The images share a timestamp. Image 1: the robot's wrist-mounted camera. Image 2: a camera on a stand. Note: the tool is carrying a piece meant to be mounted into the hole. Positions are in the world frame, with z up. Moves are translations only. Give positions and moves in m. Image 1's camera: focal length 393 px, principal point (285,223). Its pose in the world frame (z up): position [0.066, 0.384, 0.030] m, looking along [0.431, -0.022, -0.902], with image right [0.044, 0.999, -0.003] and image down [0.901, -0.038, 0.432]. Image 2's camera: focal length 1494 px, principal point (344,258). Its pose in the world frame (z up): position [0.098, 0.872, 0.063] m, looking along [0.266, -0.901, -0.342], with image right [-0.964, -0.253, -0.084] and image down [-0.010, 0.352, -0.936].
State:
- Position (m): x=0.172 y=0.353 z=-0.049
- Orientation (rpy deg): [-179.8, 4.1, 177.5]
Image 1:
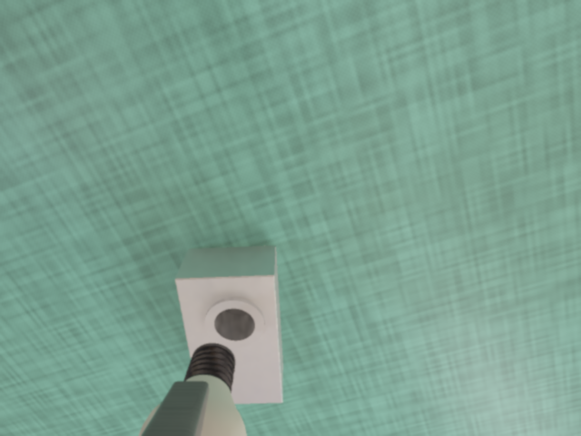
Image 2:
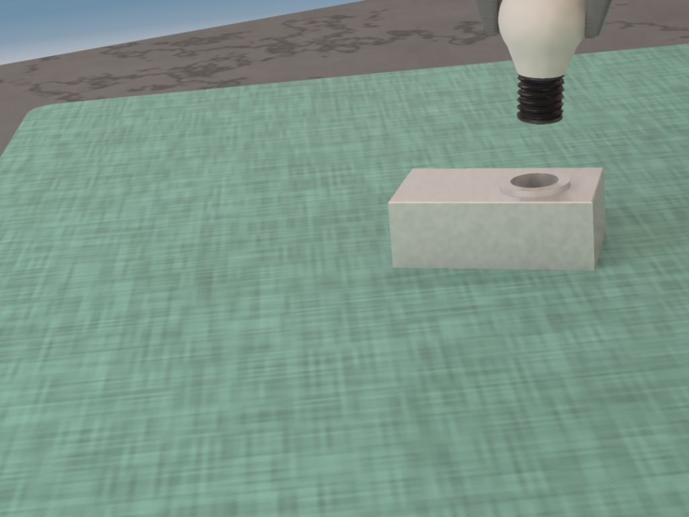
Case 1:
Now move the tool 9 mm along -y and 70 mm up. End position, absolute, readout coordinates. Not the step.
x=0.172 y=0.344 z=0.021
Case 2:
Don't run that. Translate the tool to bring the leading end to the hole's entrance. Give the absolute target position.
x=0.174 y=0.358 z=-0.071
